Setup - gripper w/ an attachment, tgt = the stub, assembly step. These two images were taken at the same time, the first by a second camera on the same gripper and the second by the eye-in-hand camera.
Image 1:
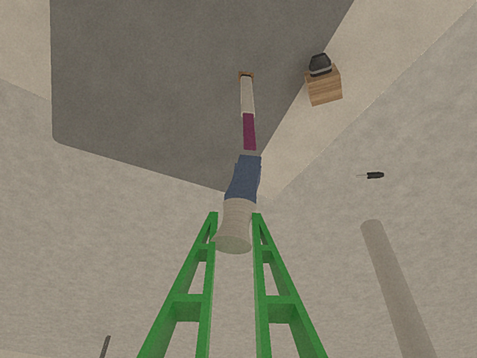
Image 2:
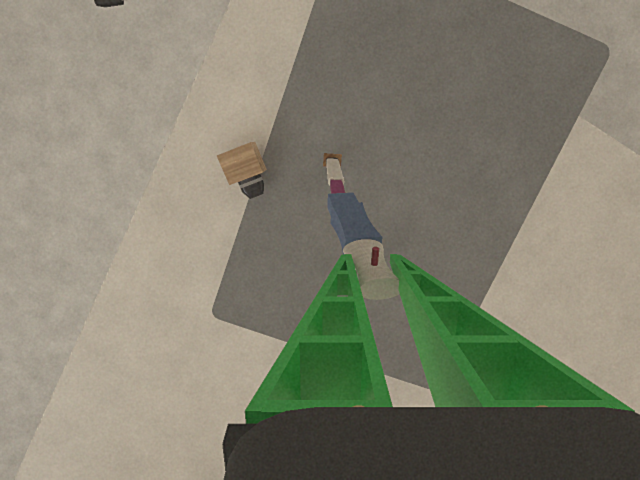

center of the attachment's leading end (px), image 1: (250, 161)
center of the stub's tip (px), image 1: (249, 148)
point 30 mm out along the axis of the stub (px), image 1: (251, 170)
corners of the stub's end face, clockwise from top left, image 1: (243, 145), (256, 146), (256, 150), (243, 149)
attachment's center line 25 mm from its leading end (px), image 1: (246, 177)
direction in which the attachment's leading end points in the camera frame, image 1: [0.13, -0.47, 0.87]
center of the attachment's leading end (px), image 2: (340, 200)
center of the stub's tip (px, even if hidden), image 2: (339, 201)
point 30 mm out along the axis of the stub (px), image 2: (341, 214)
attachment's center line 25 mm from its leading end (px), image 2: (348, 217)
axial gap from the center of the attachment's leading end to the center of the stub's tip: 13.0 mm
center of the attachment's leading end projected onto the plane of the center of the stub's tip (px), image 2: (339, 195)
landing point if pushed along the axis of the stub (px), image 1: (249, 152)

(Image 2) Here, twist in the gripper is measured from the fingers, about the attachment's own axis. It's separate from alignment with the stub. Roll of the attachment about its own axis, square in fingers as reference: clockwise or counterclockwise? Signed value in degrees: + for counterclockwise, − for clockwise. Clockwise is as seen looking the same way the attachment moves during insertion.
-1

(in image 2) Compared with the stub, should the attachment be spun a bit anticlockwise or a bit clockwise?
clockwise

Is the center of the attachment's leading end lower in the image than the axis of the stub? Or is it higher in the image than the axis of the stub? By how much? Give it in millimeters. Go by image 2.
3.9 mm higher

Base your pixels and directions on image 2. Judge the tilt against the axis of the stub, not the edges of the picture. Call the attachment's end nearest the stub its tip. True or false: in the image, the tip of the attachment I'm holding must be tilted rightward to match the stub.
True

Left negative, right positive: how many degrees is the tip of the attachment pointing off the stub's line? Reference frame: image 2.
-8°

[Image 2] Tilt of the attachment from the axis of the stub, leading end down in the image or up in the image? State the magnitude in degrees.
9° up

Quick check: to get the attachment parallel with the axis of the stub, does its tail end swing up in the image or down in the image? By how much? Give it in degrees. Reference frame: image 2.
9° up
